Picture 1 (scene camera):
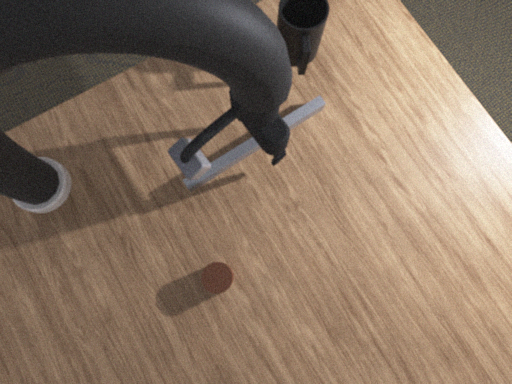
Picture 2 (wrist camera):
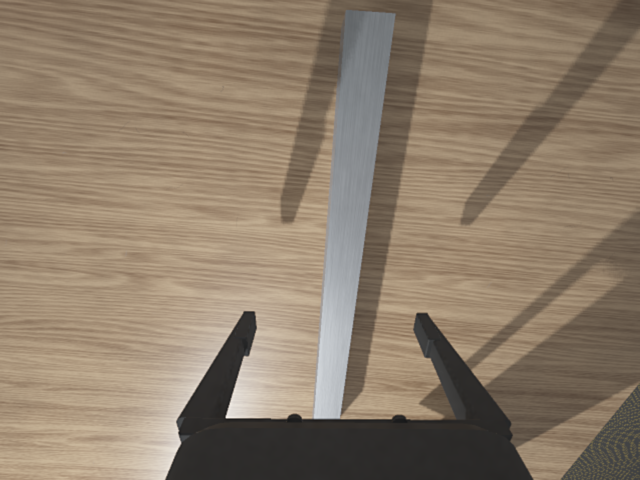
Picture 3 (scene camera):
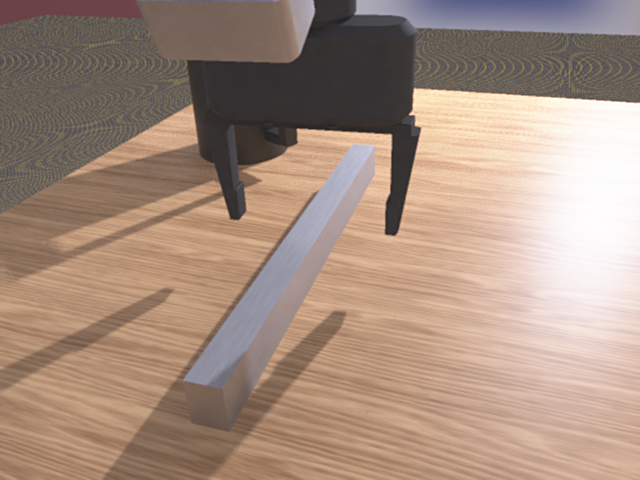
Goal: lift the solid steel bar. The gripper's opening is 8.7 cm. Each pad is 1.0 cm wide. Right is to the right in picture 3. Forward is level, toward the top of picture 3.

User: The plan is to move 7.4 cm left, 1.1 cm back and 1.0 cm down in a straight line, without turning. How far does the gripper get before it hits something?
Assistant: About 4.0 cm
